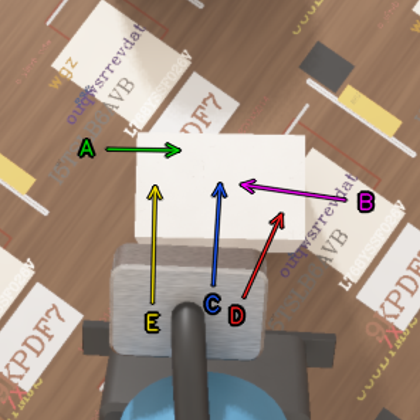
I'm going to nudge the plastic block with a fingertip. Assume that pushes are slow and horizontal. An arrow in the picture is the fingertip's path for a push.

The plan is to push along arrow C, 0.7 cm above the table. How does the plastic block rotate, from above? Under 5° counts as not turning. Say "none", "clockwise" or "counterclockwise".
none
